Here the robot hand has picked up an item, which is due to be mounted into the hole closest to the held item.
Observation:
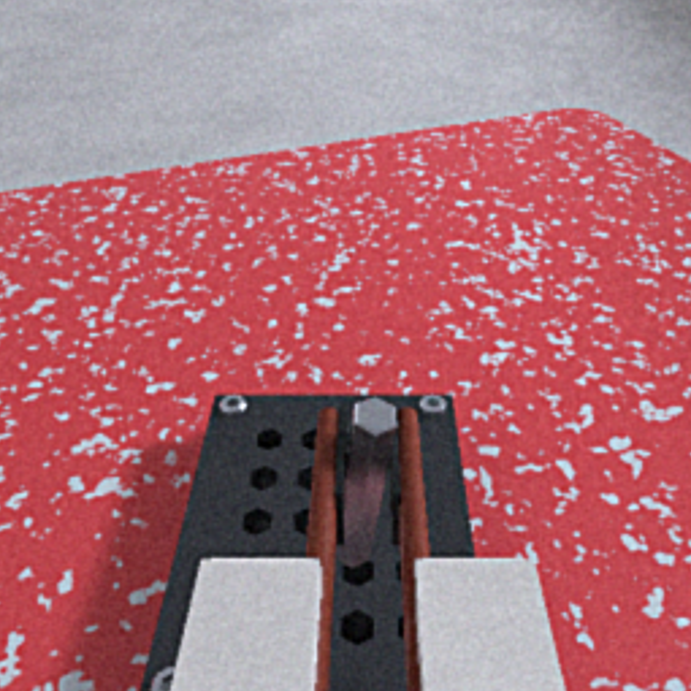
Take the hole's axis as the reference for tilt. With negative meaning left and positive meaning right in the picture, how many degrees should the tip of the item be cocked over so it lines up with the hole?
6°
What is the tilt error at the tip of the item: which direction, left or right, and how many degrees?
Left, 6°
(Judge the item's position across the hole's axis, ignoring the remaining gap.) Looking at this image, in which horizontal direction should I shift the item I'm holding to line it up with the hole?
To the right.
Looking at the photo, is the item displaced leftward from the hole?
Yes
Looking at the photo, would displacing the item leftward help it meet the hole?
No
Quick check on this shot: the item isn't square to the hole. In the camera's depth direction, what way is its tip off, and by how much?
Away from the camera, 7°
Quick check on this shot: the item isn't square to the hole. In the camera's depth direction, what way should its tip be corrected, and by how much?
Toward the camera, 7°
